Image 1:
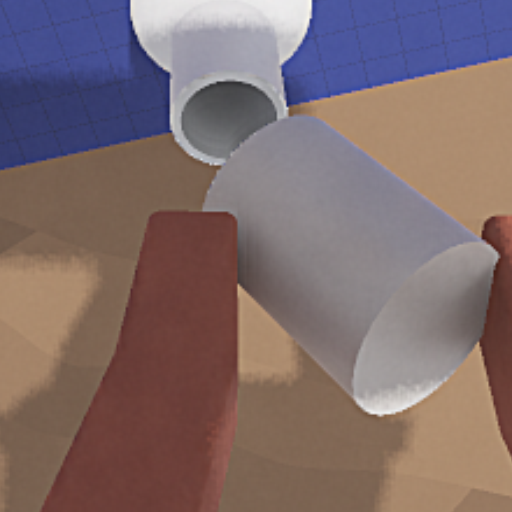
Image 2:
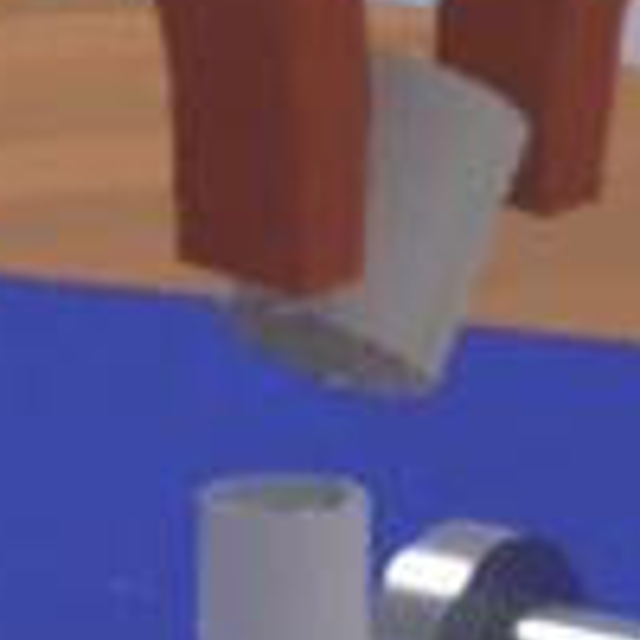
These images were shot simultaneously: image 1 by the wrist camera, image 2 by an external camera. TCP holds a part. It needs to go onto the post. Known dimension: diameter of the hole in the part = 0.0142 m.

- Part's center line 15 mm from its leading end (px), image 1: (367, 274)
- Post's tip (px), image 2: (283, 493)
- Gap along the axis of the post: 11.2 mm
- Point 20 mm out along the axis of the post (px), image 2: (282, 251)
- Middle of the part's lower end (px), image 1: (270, 191)
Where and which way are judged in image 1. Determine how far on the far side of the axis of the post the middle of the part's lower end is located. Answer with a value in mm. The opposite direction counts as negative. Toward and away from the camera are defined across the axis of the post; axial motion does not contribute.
1.4
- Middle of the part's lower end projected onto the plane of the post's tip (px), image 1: (263, 127)
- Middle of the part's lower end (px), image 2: (323, 352)
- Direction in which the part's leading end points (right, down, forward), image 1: [-0.56, -0.40, 0.72]
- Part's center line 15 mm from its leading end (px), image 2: (386, 184)
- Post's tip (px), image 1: (229, 120)
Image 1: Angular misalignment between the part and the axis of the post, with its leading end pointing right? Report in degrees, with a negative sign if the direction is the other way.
-33.4
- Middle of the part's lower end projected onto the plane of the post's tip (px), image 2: (324, 486)
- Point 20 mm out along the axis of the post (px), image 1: (237, 241)
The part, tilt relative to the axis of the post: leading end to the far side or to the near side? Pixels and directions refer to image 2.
Near side
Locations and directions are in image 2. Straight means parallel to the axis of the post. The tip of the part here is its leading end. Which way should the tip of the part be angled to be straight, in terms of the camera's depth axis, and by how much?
Away from the camera, 27.6°
